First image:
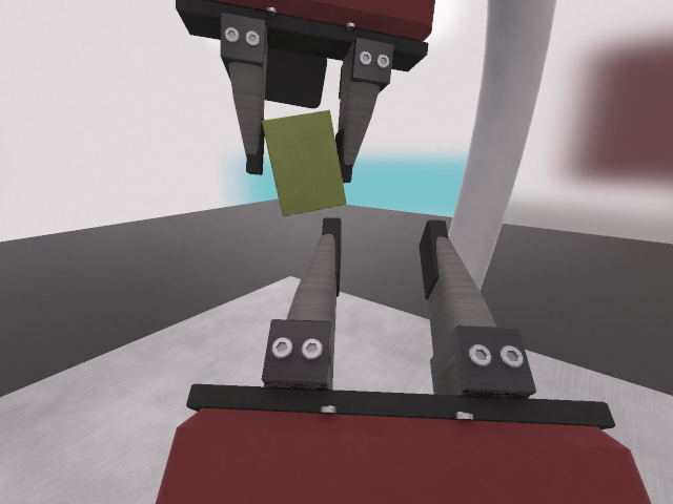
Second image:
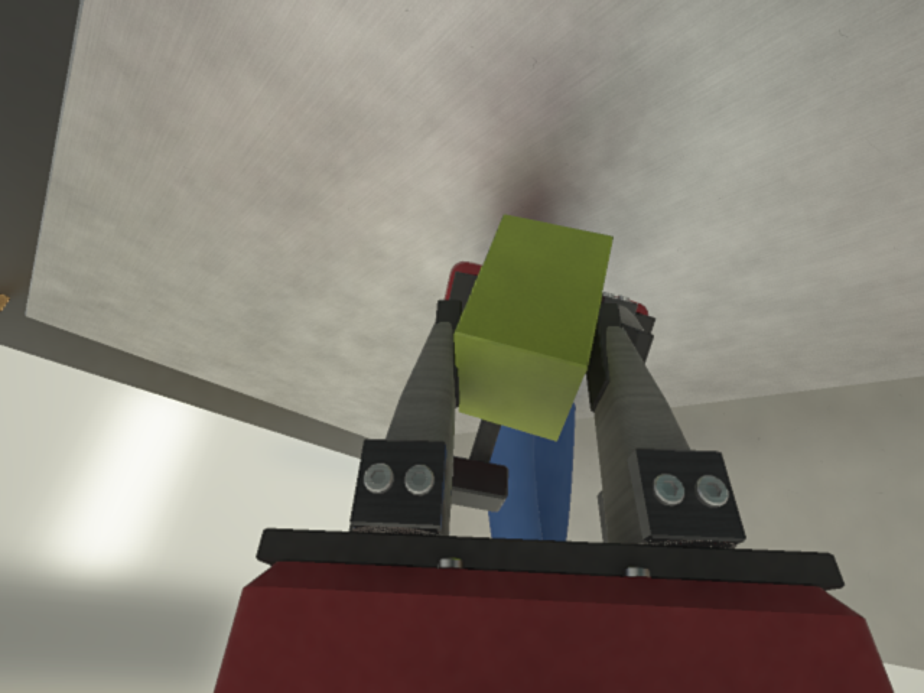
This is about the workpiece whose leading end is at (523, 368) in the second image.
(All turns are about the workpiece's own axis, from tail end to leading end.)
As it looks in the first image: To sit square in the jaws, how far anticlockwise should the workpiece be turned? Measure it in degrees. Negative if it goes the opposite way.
-16

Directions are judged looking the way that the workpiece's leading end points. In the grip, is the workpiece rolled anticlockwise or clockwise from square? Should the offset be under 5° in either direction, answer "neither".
clockwise

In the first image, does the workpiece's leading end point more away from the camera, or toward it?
toward
